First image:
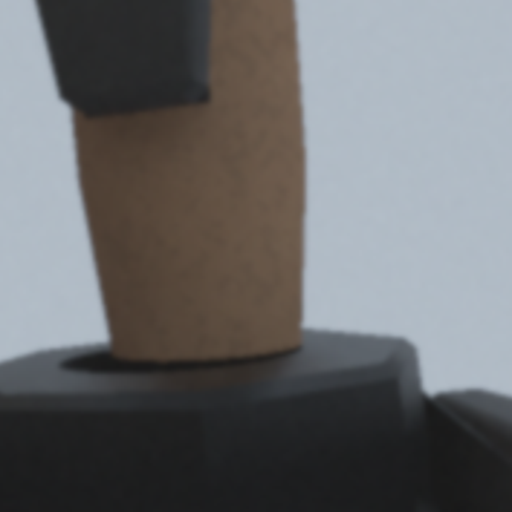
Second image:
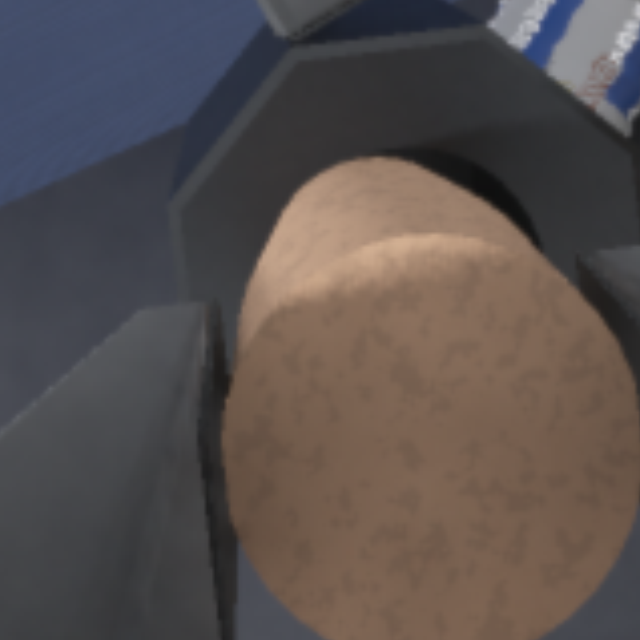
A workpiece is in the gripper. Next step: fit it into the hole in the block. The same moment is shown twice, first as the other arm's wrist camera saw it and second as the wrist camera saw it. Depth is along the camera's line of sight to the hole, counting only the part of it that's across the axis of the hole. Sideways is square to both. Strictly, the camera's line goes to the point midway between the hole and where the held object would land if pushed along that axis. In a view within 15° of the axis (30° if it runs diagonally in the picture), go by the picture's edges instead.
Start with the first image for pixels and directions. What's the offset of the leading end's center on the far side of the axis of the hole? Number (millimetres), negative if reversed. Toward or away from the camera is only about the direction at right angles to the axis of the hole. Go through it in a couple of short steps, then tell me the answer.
The first image: leading end at (206, 347), hole at (178, 354)
The second image: leading end at (377, 267), hole at (411, 284)
Let g be the gap along the axis, d the offset away from the first image's camera, and s the offset to the right in the first image
s ≈ 3.5 mm
In the first image it looks 0.6 mm out along the axis: 0.99 g + 0.12 d = 0.6
In the second image it looks -2.8 mm across the axis (right is positive): -1.0 d - 0.06 s = -2.8
Solving: g = 0.3 mm, d = 2.6 mm
Final answer: 2.6
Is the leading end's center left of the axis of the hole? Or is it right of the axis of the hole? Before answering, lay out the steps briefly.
Leading end at (206, 347), hole at (178, 354)
Gap along the axis ≈ 0.3 mm
Pushed straight in, it lands at (206, 349)
Its miss has a component of 27.8 px right
Scale that way ≈ 7.96 px/mm
Offset = 27.8 / 7.96 = 3.5 mm
Final answer: right
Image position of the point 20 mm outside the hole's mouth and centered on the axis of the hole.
(164, 194)
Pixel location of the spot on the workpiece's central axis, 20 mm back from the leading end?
(192, 190)
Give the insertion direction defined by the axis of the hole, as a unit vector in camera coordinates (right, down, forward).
[0.08, 0.98, -0.18]
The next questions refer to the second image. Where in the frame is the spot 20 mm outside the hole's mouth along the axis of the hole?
(439, 354)
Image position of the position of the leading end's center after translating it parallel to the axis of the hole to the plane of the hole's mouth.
(377, 266)
